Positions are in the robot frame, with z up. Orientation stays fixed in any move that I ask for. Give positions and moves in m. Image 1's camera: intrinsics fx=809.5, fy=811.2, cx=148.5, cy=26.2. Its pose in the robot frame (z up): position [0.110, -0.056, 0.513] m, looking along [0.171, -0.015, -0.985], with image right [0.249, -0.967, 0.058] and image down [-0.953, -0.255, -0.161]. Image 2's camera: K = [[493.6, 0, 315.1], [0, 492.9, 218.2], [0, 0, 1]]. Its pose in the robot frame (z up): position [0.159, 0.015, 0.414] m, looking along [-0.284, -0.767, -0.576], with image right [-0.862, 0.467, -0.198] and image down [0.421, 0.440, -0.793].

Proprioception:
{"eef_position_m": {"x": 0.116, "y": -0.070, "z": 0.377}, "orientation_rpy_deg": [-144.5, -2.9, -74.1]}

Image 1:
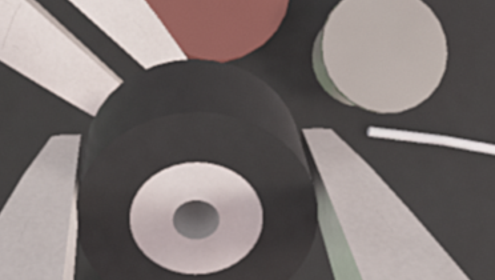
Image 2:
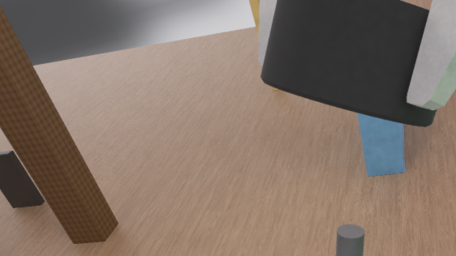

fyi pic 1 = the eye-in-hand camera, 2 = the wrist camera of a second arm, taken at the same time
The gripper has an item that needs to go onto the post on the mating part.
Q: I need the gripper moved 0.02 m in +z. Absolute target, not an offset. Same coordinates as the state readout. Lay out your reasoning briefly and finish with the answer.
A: Now at {"x": 0.116, "y": -0.070, "z": 0.377}
Move by {"x": 0.000, "y": 0.000, "z": 0.020}
x: 0.116 + 0.000 = 0.116
y: -0.070 + 0.000 = -0.070
z: 0.377 + 0.020 = 0.397
Final answer: {"x": 0.116, "y": -0.070, "z": 0.397}
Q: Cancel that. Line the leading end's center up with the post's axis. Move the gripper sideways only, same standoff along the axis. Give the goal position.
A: {"x": 0.113, "y": -0.070, "z": 0.376}
